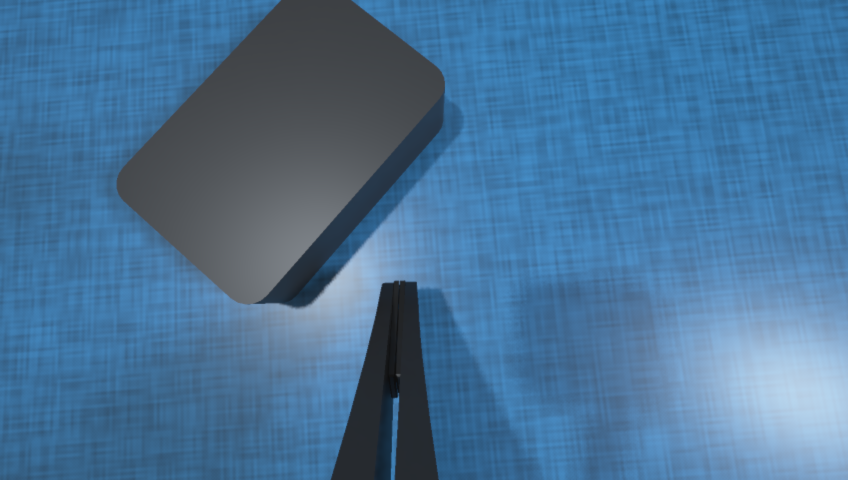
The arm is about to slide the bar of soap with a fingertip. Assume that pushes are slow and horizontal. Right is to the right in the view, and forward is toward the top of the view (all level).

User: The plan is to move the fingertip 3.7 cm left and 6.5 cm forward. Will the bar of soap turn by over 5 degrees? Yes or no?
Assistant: Yes

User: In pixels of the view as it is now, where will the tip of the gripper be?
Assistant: [288, 88]

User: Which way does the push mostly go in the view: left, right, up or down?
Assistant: up

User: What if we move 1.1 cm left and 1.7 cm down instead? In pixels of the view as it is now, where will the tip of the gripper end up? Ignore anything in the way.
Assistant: [372, 291]
